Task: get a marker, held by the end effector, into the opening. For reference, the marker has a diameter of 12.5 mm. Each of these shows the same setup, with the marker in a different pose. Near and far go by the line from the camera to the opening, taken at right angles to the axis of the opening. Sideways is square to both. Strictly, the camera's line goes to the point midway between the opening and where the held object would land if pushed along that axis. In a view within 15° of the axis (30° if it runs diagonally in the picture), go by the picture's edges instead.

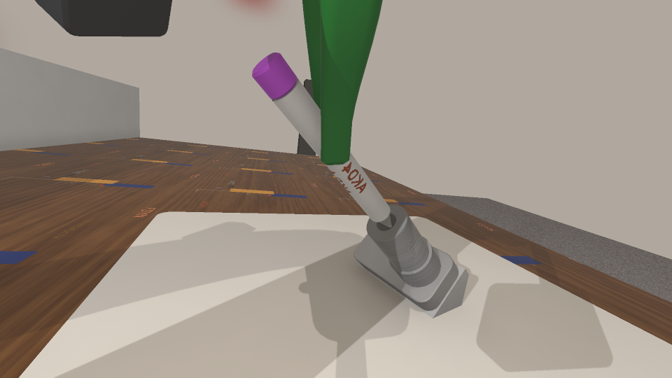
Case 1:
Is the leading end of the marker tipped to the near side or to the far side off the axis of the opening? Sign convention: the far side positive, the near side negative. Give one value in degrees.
6
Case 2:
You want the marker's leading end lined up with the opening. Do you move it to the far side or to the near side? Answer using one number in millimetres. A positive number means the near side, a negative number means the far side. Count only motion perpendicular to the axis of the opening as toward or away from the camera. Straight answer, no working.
-5.6
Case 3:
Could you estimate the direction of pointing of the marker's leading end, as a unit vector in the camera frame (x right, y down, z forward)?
[0.51, 0.58, 0.64]

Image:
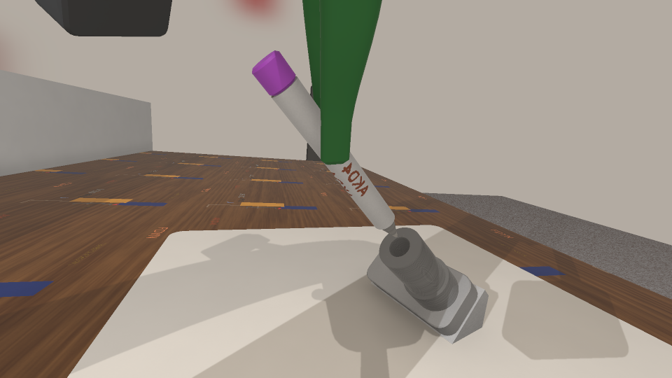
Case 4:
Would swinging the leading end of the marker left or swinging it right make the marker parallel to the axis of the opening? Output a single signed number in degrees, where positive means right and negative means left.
2
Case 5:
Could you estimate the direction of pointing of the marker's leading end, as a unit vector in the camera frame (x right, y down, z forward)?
[0.53, 0.65, 0.54]

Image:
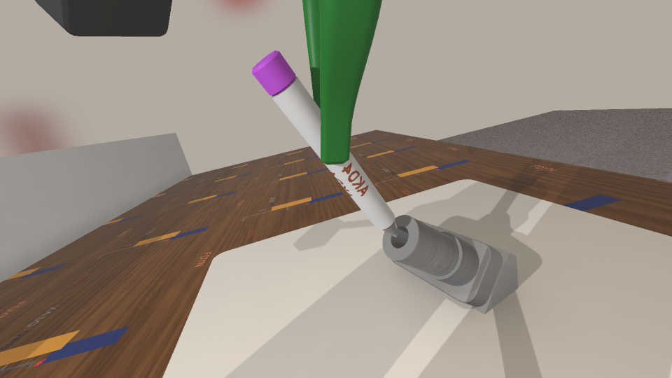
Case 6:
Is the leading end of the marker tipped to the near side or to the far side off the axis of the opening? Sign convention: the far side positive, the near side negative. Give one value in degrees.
8
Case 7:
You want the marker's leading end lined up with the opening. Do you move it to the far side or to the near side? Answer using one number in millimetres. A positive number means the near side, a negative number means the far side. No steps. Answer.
0.2
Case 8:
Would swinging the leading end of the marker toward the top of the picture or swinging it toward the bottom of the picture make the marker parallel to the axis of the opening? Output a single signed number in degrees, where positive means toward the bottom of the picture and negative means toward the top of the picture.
-20
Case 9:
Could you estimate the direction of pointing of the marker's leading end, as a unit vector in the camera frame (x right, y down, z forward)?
[0.53, 0.65, 0.54]

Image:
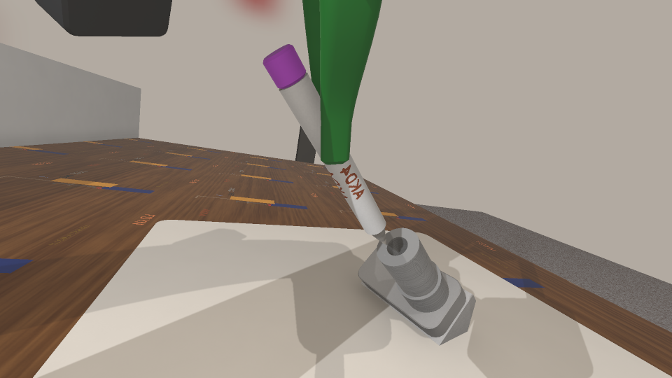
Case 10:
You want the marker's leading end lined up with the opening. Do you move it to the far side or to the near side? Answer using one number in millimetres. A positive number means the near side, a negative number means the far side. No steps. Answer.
-2.7
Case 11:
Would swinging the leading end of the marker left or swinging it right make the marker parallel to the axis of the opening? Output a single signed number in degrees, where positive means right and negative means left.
3
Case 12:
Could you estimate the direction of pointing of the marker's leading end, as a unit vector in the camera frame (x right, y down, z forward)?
[0.44, 0.71, 0.55]

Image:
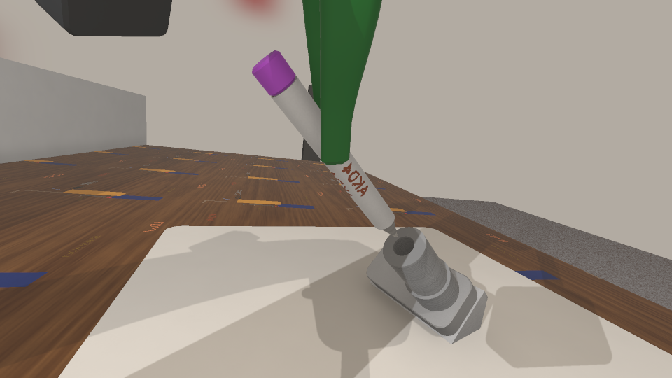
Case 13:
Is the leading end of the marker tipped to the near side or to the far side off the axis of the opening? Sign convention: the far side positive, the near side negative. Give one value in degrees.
0
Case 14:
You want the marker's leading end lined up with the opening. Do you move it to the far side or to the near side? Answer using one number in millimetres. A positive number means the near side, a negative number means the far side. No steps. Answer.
0.0
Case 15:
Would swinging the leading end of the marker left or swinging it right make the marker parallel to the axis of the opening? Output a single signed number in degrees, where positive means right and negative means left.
0
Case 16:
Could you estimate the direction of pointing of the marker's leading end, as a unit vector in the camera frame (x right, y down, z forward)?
[0.53, 0.65, 0.54]

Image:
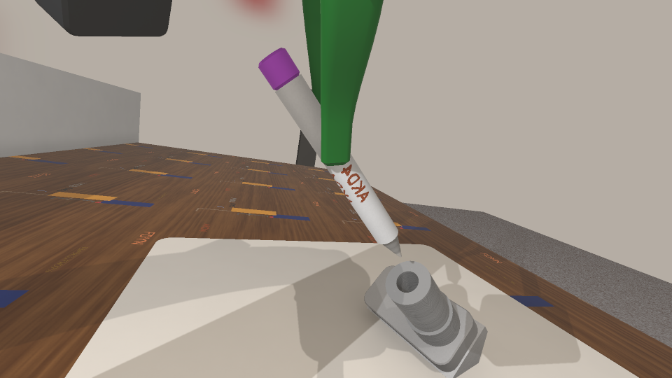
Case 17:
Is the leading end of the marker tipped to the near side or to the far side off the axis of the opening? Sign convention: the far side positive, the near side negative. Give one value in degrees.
-11
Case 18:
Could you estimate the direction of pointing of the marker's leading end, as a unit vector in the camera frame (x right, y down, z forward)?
[0.52, 0.76, 0.38]

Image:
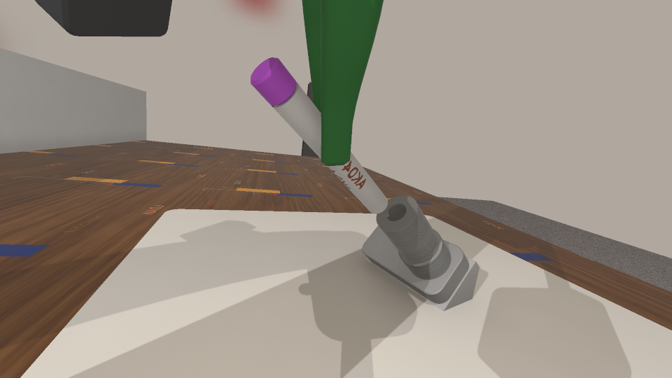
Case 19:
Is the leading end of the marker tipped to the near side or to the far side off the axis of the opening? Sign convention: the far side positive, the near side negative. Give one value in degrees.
13
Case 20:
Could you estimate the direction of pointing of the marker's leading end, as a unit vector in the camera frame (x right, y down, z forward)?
[0.50, 0.50, 0.71]

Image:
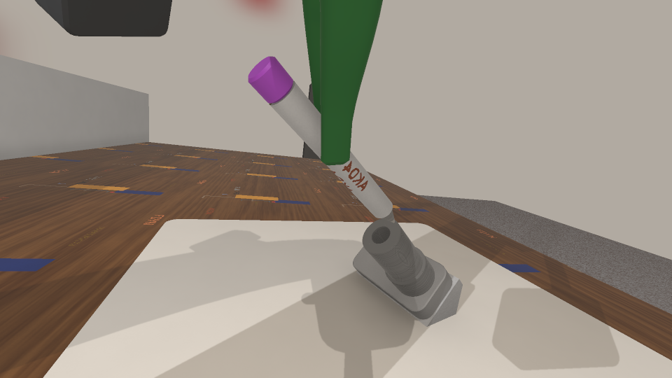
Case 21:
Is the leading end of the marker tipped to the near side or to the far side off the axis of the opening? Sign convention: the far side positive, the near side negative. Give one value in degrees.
8
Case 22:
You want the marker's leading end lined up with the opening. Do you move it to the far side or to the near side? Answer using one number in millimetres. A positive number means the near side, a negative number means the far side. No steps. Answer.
-8.1
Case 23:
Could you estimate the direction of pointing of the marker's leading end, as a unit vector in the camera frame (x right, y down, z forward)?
[0.54, 0.54, 0.65]
